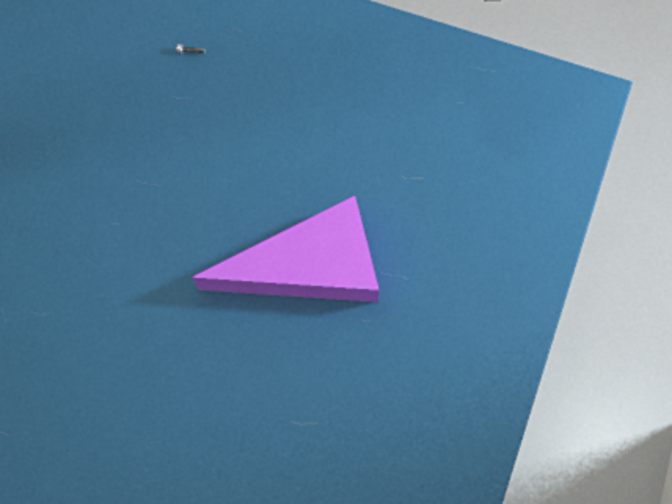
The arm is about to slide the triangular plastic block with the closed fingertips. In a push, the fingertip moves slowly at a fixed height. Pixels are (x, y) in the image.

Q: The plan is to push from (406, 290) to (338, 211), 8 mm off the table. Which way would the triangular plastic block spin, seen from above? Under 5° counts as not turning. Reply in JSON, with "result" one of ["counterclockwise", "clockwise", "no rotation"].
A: {"result": "counterclockwise"}
